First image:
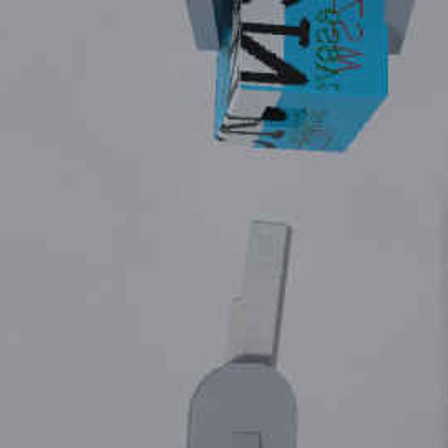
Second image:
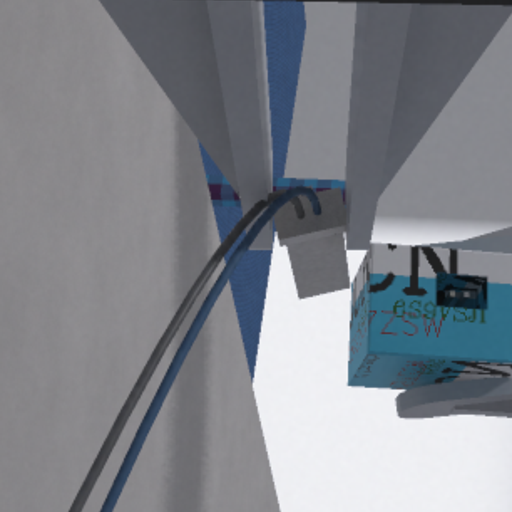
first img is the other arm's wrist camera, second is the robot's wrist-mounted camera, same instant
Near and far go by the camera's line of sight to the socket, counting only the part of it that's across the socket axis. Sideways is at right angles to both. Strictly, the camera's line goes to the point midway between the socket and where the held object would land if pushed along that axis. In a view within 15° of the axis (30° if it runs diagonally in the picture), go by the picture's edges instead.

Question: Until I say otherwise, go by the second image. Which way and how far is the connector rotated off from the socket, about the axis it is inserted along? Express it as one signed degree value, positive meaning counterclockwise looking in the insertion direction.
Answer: +14.7°
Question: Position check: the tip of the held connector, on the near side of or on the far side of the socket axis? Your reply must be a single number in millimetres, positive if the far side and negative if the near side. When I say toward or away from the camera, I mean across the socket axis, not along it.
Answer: -11.2
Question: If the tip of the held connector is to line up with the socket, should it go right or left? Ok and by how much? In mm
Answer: right, 17.4 mm
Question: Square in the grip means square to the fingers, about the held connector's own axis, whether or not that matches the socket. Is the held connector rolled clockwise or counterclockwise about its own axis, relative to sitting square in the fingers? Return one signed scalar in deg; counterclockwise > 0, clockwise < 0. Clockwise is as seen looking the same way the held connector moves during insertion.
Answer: 12.1
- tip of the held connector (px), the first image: (272, 223)
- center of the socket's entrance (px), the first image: (283, 117)
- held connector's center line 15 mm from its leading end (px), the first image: (257, 345)
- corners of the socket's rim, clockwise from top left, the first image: (266, 106), (310, 109), (299, 128), (256, 125)
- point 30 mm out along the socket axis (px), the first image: (277, 390)
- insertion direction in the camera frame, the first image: [-0.02, -0.94, 0.34]
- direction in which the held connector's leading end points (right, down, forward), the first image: [0.10, -0.98, 0.19]
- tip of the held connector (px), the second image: (321, 279)
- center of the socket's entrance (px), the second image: (461, 291)
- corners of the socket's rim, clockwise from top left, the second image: (436, 272), (487, 276), (487, 310), (435, 306)
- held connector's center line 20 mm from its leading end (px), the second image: (310, 217)
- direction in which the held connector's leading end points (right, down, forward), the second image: [-0.01, 0.38, 0.92]
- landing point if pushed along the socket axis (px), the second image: (315, 295)
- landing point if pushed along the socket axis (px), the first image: (273, 165)
